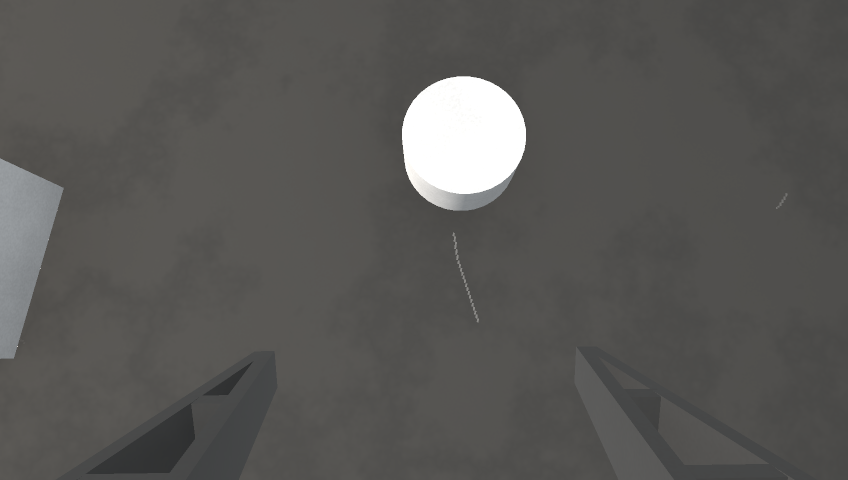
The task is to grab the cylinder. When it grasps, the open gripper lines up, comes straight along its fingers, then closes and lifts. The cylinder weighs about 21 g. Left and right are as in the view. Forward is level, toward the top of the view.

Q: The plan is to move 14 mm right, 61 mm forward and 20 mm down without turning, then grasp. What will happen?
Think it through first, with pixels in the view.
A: Open fingertips: [350, 151] and [595, 147]
Their height above the table: 28 mm
Way in: clear.
Between the pads: nothing. They close 5 mm short of it.
Answer: The fingers miss it, and close on air.
